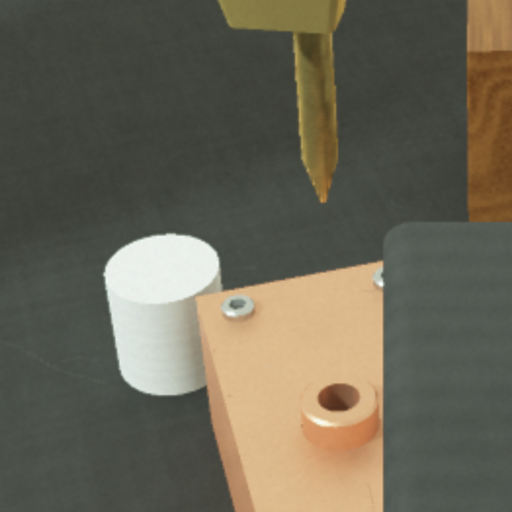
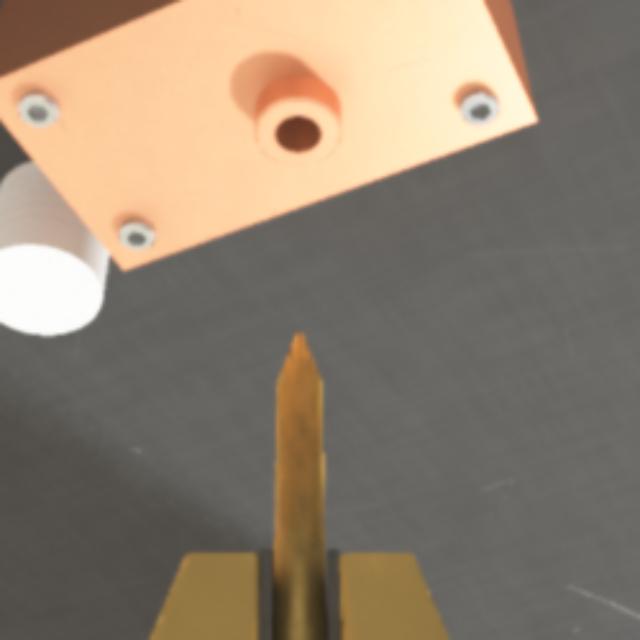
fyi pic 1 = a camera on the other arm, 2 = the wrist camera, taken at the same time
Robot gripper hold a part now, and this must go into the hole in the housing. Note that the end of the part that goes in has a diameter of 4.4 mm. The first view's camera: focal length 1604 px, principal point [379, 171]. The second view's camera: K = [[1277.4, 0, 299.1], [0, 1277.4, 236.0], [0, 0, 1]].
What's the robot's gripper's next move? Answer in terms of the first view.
It's lined up and straight, so push it straight in.
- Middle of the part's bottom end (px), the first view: [323, 201]
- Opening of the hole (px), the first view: [338, 397]
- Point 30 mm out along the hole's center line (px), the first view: [326, 214]
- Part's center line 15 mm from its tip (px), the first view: [316, 96]
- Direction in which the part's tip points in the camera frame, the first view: [0.03, 0.83, 0.56]
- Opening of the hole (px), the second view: [298, 134]
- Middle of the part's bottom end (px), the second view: [299, 334]
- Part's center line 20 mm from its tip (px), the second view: [299, 497]
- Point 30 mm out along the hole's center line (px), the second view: [297, 317]
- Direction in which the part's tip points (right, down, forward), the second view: [0.00, -0.68, 0.73]
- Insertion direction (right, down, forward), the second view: [0.00, -0.68, 0.73]
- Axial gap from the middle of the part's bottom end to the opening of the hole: 32 mm
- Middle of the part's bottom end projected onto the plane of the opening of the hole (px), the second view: [299, 135]
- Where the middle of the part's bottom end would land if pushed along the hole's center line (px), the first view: [337, 398]
